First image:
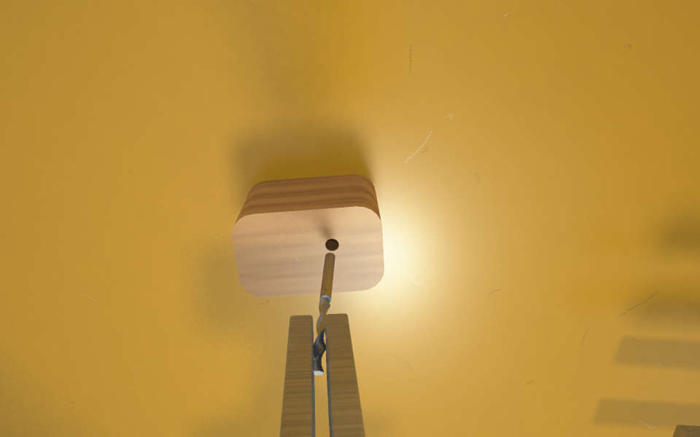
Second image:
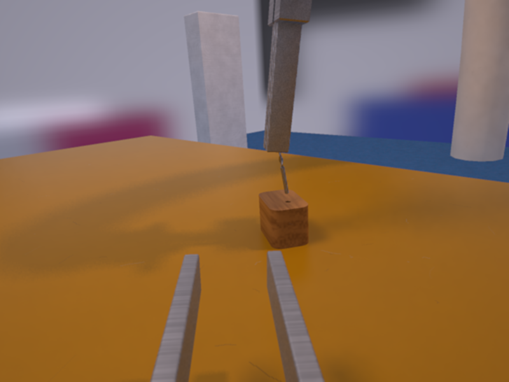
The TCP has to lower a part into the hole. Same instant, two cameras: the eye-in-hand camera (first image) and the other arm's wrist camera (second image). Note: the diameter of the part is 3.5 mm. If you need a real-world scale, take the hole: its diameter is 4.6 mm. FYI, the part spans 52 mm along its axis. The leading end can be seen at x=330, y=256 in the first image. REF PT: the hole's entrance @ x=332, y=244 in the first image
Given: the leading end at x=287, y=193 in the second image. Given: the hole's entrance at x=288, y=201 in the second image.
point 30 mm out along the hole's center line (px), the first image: x=331, y=288
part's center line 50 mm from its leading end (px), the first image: x=317, y=366
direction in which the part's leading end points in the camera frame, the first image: [0.03, -0.51, 0.86]
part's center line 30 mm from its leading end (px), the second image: x=280, y=159
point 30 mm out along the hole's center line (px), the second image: x=287, y=167
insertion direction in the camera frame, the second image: [0.06, 0.95, 0.30]
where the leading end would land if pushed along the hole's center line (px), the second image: x=287, y=201
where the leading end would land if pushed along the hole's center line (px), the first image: x=330, y=246
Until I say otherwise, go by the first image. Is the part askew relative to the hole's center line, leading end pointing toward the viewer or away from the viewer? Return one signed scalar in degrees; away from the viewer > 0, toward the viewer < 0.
-8
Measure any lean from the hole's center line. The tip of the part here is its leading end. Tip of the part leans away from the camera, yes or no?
No
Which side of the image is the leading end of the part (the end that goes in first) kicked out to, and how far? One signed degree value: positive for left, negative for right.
-3°
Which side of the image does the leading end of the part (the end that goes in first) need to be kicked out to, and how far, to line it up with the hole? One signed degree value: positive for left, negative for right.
3°
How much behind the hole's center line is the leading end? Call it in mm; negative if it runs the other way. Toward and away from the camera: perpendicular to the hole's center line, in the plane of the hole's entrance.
1
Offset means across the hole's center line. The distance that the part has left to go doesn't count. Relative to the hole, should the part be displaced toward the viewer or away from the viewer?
Toward the viewer
